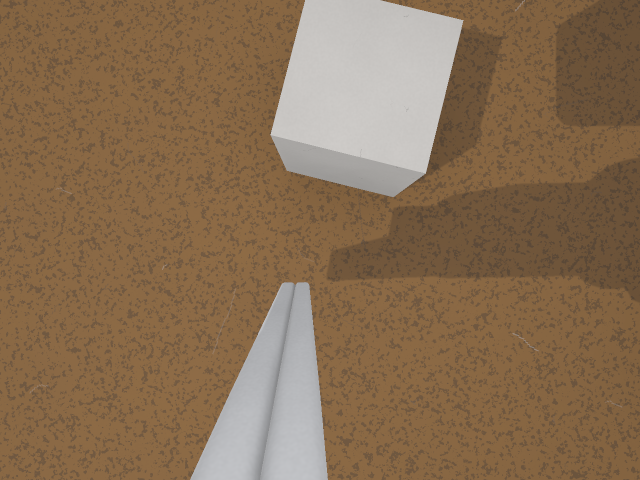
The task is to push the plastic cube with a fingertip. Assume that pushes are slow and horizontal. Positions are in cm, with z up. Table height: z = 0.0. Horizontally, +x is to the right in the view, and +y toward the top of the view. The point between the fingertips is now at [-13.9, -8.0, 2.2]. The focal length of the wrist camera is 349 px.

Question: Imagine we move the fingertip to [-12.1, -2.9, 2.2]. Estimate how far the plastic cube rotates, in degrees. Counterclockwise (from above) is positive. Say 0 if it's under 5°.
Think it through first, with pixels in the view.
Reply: The push goes from [296, 295] to [343, 154].
In the view, it goes mostly up.
The center of mass is at [358, 109].
The push's line passes through the center of mass.
Pushing up, through the center of mass, slides it with almost no turn.
Answer: 0

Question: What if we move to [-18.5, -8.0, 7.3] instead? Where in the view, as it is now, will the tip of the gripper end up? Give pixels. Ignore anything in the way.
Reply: [62, 326]
